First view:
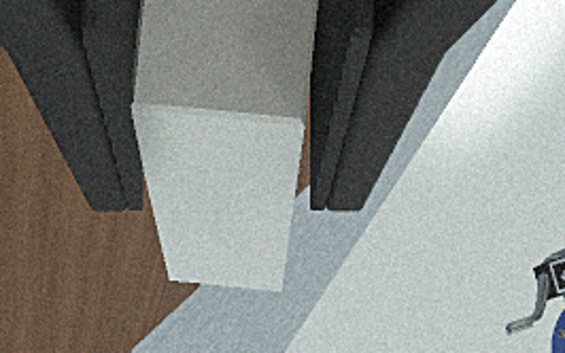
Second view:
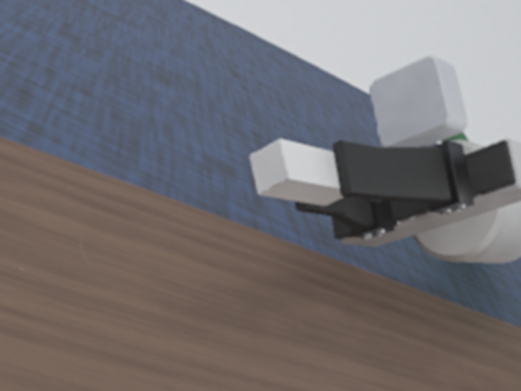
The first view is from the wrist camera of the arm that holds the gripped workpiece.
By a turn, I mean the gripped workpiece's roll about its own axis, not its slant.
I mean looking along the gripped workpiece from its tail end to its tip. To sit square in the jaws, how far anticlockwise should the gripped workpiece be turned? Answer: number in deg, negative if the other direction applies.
6
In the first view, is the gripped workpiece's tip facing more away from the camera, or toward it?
away
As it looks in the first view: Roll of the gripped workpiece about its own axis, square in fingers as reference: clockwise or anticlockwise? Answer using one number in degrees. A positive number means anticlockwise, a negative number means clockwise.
-6
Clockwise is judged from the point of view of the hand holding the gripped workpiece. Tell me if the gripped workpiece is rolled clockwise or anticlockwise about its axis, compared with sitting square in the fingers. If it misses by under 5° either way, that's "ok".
clockwise
